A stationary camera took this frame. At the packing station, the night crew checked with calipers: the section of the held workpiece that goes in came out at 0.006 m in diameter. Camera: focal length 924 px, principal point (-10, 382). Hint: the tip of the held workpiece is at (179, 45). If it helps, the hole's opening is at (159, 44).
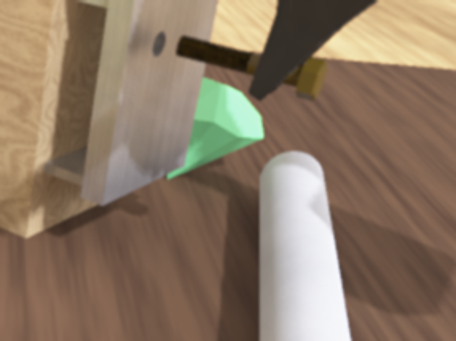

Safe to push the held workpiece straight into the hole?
Not yet. Swing the held workpiece's rear end 8 degrees closer to the camera, pivoting on its leading end. Shift the held workpiece 0.001 m down in the image. Then slide it straight in.
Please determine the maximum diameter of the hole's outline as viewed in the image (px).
27 px
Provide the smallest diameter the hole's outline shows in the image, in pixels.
11 px
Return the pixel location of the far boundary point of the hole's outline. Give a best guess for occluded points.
(164, 45)
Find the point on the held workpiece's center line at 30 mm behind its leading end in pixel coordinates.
(285, 72)
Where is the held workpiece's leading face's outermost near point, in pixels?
(176, 44)
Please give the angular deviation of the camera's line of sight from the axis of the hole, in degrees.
63 degrees
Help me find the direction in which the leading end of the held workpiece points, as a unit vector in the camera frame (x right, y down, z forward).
[-0.85, -0.37, 0.37]
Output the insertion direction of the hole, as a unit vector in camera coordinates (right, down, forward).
[-0.77, -0.41, 0.49]
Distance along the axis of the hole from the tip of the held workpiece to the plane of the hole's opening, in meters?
0.006 m
